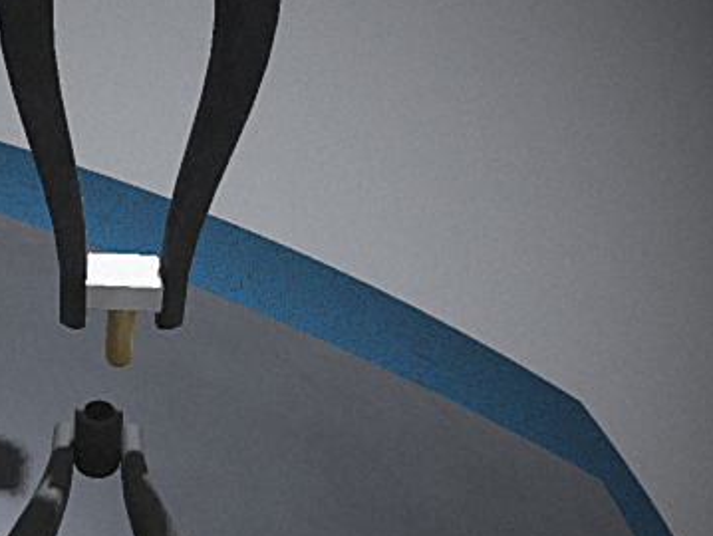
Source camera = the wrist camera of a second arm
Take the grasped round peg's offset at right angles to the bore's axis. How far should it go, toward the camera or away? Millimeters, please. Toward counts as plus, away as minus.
+4.8 mm
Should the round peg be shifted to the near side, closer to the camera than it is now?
Yes
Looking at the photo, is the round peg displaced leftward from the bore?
No
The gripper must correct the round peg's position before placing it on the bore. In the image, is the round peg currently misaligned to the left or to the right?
To the right
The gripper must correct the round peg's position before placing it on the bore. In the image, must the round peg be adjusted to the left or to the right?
To the left
